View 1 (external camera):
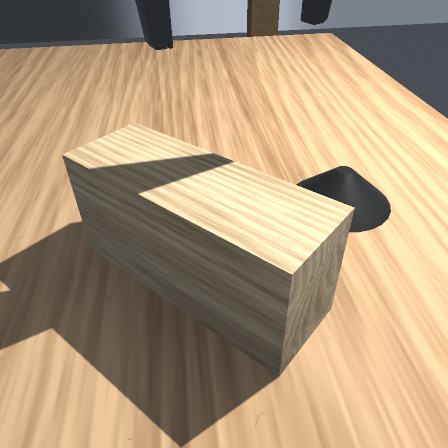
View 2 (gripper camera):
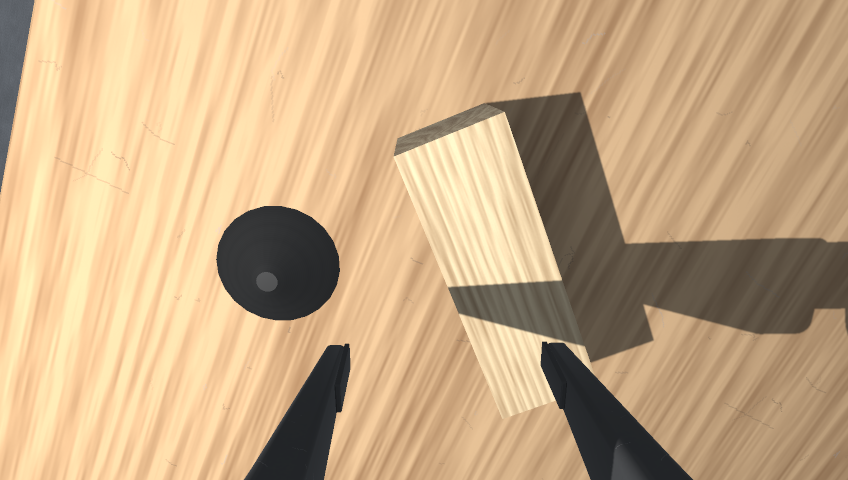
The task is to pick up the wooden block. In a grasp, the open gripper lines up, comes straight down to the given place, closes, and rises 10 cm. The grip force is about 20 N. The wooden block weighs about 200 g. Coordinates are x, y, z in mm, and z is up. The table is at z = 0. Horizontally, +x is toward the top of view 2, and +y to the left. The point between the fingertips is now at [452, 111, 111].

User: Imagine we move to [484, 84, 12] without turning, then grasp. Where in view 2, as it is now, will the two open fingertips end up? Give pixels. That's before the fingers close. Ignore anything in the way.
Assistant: [427, 187] and [553, 186]

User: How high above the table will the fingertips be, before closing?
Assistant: 12 mm

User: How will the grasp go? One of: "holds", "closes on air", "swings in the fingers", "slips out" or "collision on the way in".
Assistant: collision on the way in

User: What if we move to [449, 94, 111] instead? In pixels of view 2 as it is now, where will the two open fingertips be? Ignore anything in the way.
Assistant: [404, 361] and [593, 359]

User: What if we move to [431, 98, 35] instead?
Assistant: [397, 310] and [526, 308]

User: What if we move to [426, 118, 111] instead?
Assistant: [332, 425] and [515, 422]

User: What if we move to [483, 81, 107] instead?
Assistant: [444, 256] and [639, 254]

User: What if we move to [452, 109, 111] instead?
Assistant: [356, 355] and [547, 353]

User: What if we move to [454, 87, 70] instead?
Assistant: [424, 295] and [578, 294]

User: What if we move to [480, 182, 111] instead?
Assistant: [102, 274] and [307, 272]

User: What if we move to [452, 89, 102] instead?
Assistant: [420, 340] and [600, 338]
